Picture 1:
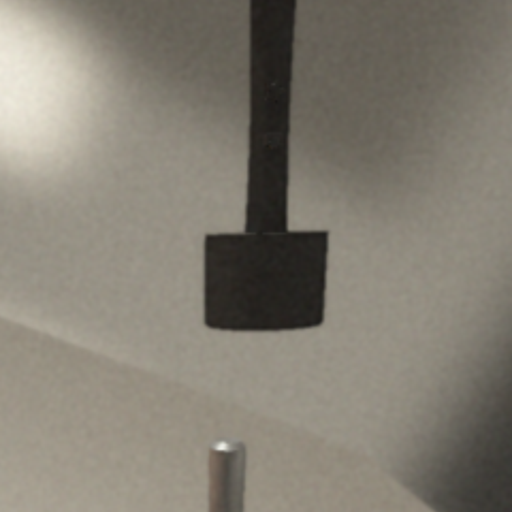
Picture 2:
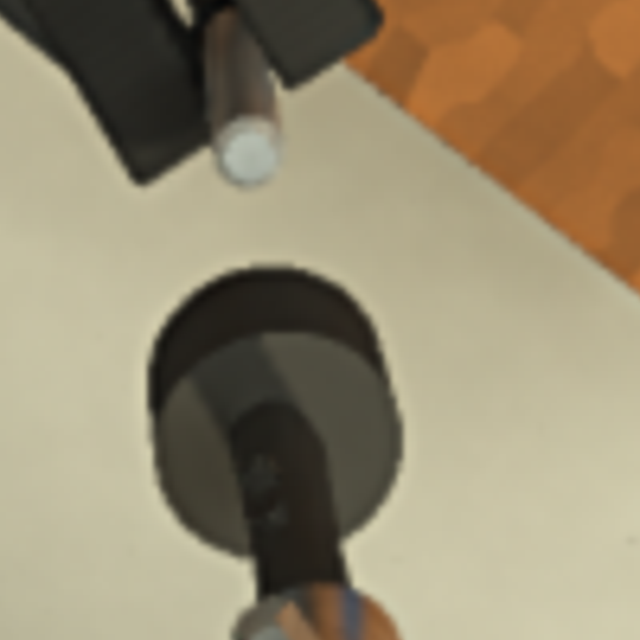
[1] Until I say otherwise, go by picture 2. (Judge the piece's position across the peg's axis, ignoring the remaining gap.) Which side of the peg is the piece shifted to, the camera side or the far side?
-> The far side, 10.5 mm.
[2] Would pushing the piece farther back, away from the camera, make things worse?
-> Yes
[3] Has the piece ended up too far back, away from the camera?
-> Yes
